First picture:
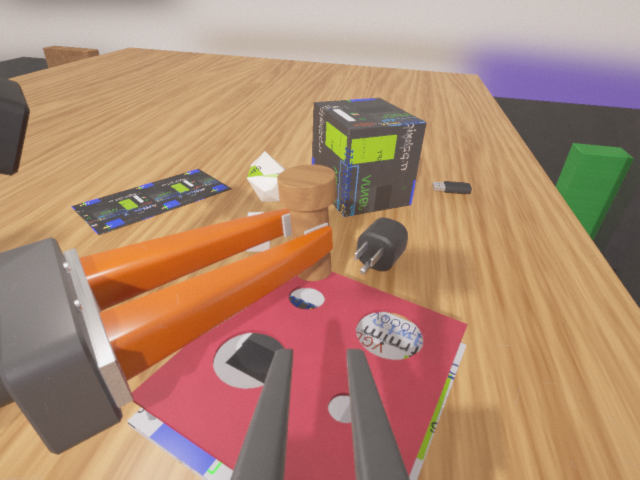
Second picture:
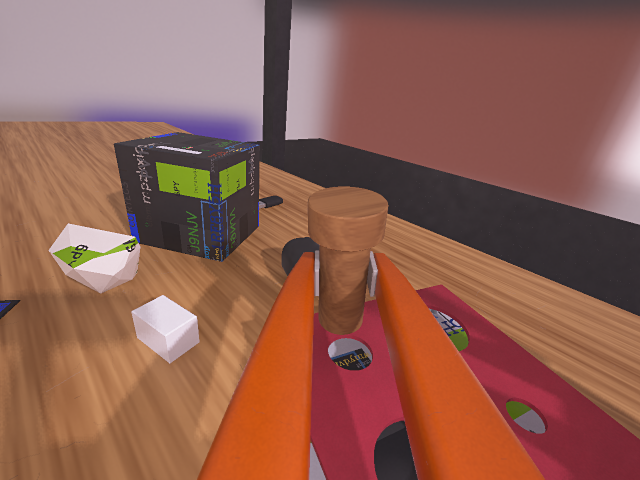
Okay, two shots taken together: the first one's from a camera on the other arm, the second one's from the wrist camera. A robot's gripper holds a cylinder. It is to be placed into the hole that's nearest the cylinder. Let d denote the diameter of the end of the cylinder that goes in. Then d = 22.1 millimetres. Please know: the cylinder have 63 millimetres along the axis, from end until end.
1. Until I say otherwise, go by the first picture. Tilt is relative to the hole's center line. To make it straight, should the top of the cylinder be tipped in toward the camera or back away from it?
It should be tipped 2 degrees in toward the camera.

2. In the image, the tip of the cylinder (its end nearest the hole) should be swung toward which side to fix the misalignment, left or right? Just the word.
left

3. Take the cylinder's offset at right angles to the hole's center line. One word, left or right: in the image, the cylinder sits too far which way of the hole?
right

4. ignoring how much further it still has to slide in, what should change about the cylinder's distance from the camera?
make it closer

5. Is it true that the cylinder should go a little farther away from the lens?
No

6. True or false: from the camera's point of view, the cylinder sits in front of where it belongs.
False
